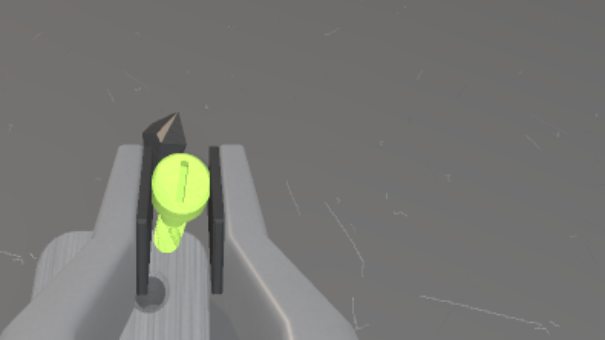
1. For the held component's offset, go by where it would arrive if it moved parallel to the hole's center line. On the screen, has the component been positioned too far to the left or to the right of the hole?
It has been positioned too far to the right.
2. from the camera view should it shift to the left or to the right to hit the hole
to the left
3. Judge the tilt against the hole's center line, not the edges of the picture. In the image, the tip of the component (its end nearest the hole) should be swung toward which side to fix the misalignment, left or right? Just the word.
right
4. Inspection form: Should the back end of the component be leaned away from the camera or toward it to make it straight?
The back end should be leaned 7° away from the camera.
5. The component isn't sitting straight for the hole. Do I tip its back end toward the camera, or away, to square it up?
Away
